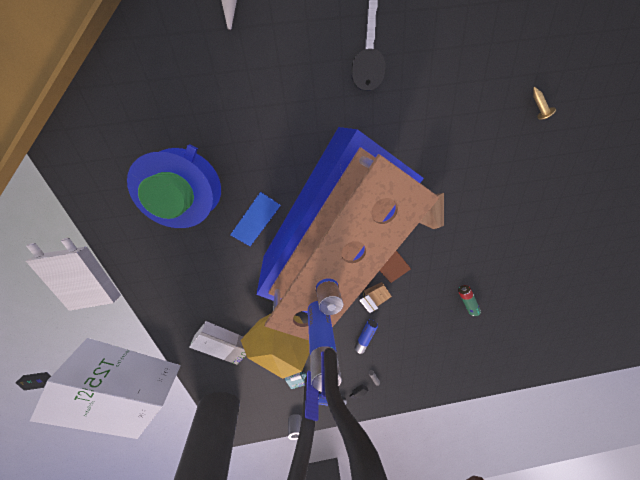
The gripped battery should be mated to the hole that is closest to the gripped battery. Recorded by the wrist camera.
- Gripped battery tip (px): [318, 308]
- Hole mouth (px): [303, 319]
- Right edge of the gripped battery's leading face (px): [328, 307]
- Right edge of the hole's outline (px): [314, 317]
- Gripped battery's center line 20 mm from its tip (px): [320, 332]
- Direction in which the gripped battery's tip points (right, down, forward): [-0.09, -0.42, 0.90]

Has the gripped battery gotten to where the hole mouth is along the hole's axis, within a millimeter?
Yes
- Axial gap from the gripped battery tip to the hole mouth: 1 mm
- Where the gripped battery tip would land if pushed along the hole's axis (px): [318, 307]

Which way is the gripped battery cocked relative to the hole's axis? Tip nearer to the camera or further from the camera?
Further

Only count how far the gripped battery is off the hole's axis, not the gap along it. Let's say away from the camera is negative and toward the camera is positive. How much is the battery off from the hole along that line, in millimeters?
+8 mm
